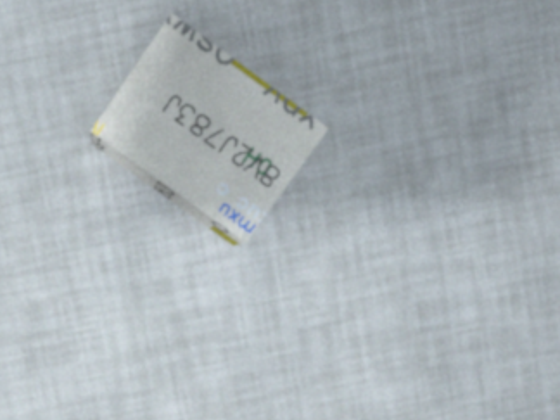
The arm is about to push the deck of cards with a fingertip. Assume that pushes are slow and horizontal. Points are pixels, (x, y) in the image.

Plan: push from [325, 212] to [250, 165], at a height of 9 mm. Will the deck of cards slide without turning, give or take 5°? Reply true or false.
true
